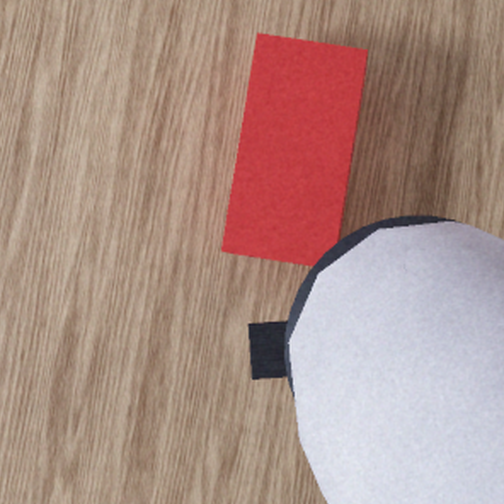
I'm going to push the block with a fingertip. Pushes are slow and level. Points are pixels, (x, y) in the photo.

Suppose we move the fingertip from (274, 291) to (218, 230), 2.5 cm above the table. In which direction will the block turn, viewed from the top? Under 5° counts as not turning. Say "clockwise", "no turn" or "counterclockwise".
clockwise
